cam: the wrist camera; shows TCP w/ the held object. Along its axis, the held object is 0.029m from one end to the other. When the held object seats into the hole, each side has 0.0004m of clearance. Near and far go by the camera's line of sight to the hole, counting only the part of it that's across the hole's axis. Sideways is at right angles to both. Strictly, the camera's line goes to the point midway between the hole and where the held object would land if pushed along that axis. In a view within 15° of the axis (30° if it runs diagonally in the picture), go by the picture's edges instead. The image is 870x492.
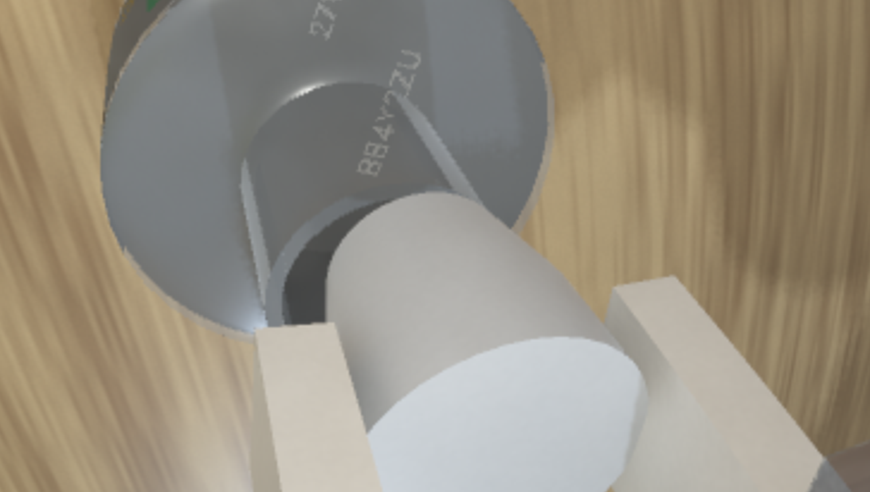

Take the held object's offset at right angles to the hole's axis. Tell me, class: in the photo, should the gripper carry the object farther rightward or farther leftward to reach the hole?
It should carry it farther leftward.
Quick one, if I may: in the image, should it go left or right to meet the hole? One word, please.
left
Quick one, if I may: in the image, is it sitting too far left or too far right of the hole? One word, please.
right
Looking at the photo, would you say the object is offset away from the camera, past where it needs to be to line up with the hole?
No
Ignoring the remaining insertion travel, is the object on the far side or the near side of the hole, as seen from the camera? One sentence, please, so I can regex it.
It is on the near side.
